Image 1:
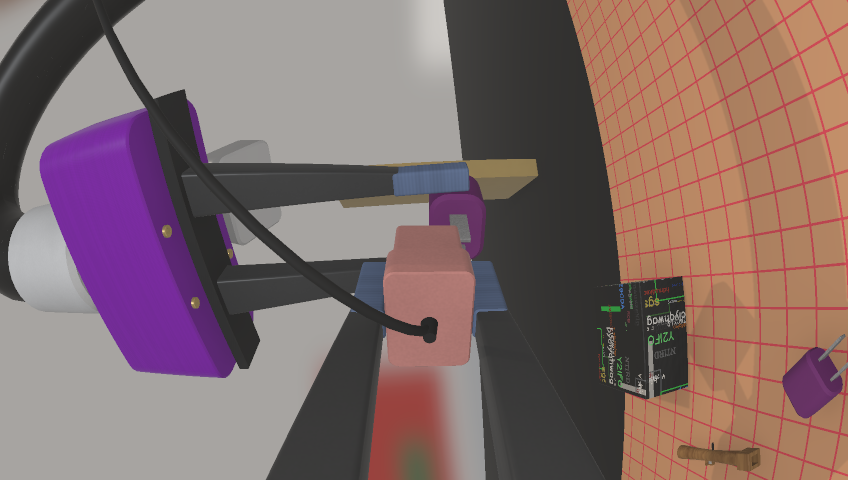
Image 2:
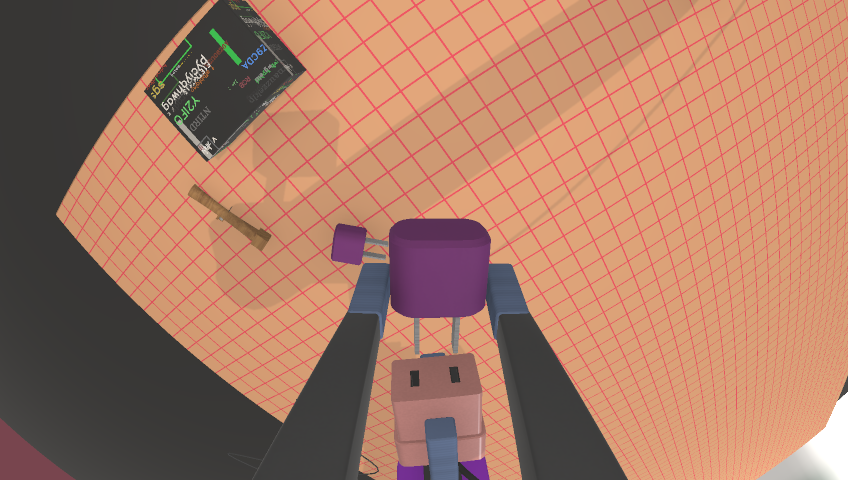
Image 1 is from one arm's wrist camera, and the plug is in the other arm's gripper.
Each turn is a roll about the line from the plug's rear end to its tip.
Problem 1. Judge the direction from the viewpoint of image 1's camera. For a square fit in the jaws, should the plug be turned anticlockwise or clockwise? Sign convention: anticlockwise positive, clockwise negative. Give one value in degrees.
4.1
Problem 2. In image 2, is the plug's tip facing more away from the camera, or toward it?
away
